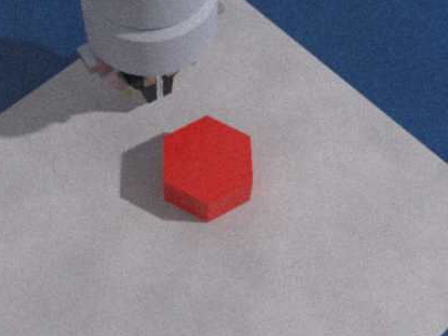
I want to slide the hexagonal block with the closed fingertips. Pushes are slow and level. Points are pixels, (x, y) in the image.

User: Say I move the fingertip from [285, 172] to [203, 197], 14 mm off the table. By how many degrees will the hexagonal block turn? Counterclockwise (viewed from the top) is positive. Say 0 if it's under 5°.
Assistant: -55
